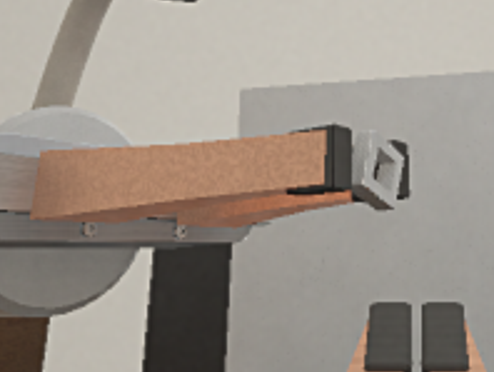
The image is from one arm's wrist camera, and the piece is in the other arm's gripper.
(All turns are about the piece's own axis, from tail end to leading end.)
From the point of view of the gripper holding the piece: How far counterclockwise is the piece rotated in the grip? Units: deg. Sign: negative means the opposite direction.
21
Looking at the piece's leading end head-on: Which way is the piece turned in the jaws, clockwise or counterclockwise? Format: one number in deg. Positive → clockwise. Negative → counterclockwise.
21
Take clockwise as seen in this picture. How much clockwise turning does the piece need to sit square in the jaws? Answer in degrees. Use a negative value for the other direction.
-21
